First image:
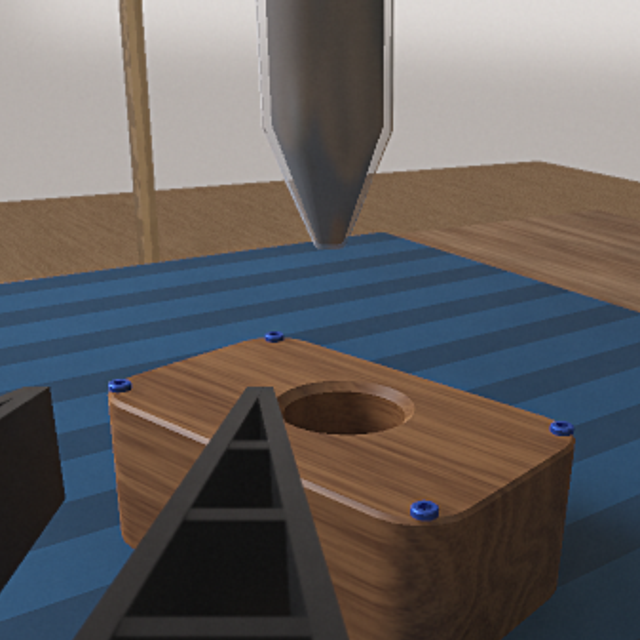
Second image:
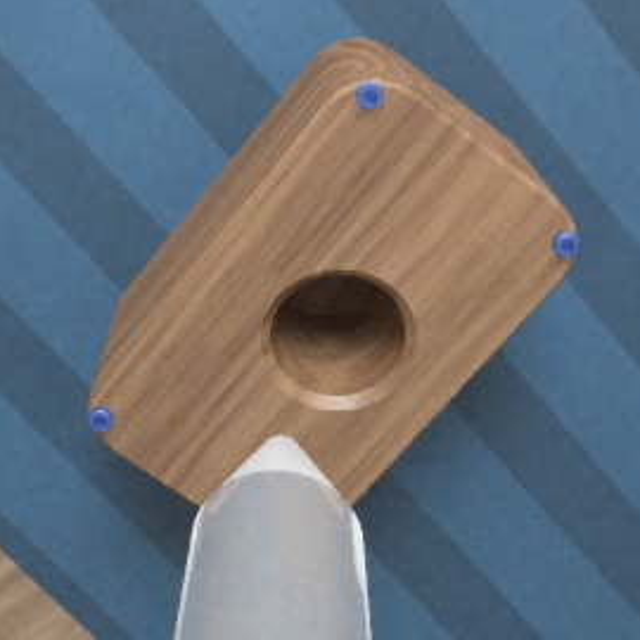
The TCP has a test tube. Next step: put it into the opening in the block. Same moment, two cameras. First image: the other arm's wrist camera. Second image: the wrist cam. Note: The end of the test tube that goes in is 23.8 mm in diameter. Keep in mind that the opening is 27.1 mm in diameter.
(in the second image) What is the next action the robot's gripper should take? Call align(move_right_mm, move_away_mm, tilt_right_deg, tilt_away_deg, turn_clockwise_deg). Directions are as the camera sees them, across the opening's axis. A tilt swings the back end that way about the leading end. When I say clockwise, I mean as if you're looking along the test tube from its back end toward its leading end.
align(11.9, 3.5, 2, 2, 0)
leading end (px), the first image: (330, 245)
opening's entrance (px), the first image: (344, 405)
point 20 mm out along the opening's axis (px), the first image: (345, 318)
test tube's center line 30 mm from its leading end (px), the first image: (326, 78)
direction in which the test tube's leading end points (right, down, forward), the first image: [-0.02, 0.88, 0.47]
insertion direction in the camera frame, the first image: [-0.04, 0.90, 0.43]
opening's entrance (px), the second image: (338, 341)
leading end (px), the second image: (281, 452)
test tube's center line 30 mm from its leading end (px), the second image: (275, 592)
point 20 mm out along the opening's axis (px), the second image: (347, 399)
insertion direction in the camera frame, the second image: [0.00, -0.25, 0.97]
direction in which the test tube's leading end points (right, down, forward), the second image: [0.05, -0.23, 0.97]
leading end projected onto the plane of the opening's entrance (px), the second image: (277, 330)
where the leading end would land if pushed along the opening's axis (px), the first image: (329, 427)
